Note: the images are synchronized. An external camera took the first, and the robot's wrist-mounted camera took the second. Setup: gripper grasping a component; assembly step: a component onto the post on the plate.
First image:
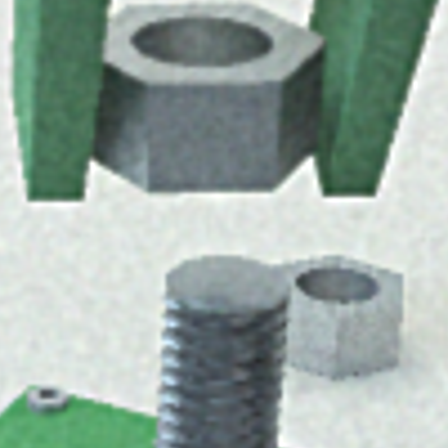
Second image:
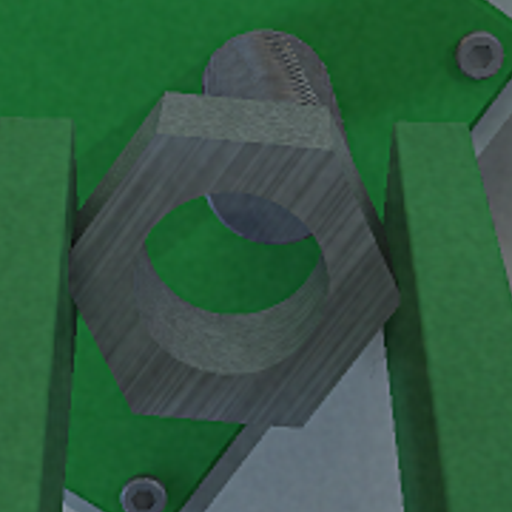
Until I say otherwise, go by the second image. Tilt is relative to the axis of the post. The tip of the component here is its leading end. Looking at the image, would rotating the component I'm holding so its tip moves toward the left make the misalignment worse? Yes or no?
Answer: No
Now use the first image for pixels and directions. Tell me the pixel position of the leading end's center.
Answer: (198,149)
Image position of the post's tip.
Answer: (228,279)
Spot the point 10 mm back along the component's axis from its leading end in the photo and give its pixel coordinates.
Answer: (201,70)
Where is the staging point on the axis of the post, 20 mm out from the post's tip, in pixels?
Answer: (238,127)
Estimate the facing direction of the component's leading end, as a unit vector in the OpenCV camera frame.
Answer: [-0.03, 0.88, 0.47]
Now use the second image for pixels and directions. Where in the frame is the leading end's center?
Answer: (234,231)
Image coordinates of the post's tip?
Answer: (277,175)
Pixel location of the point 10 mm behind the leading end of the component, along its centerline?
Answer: (231,269)
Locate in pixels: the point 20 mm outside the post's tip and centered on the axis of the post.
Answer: (285,239)
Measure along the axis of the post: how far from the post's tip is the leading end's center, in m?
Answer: 0.0173 m
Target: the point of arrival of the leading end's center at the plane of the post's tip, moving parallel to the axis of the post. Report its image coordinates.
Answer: (231,176)
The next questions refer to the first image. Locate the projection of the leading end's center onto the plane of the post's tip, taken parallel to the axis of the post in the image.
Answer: (190,281)
